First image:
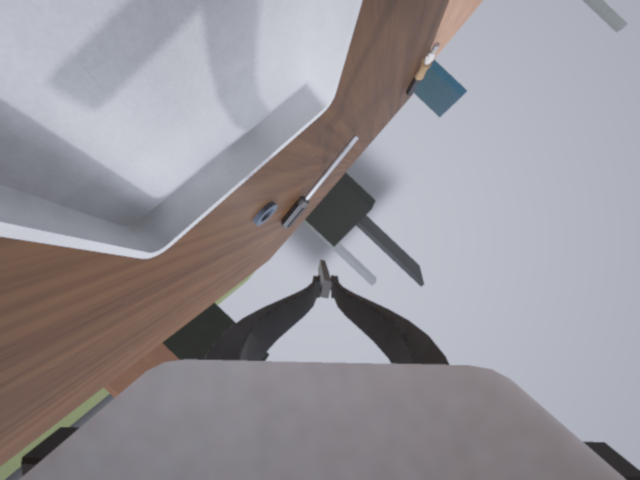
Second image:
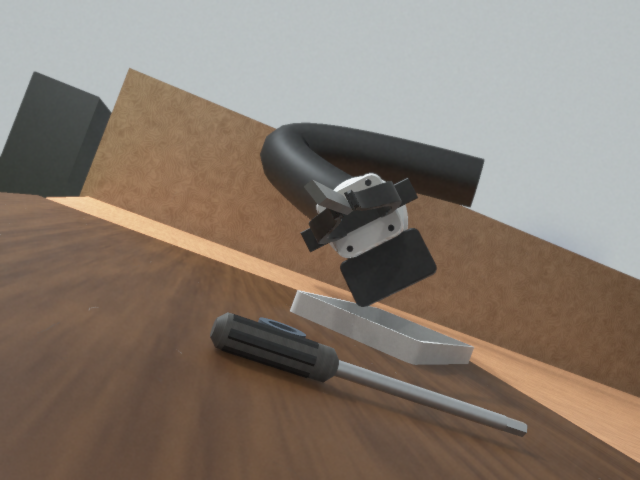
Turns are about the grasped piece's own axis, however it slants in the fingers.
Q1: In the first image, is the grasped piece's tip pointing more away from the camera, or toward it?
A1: Away

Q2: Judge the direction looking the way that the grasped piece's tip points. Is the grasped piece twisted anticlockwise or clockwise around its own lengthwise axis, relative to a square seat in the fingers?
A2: Clockwise

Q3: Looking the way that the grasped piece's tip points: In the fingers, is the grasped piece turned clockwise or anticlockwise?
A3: Clockwise

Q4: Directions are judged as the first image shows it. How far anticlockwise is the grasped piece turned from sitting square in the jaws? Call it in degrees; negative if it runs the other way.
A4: -12

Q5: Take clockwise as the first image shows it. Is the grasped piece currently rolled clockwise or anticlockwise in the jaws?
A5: Clockwise
